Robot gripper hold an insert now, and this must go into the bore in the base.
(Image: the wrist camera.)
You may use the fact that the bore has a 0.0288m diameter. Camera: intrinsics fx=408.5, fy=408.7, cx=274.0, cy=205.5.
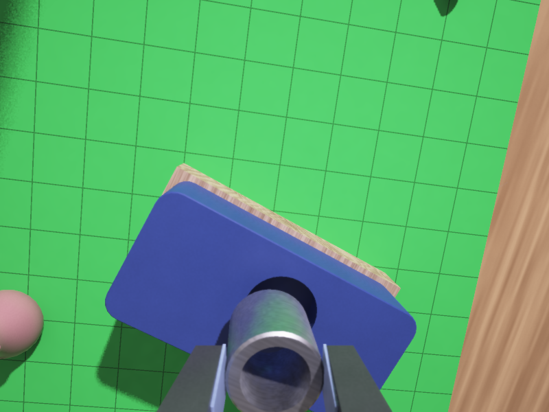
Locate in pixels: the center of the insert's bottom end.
[268, 326]
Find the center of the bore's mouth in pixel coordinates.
[280, 312]
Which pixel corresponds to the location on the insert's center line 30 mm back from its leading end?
[275, 375]
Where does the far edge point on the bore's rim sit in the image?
[286, 345]
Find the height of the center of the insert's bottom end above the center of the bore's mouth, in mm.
11 mm
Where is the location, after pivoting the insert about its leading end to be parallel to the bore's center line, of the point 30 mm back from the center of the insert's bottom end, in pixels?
[275, 375]
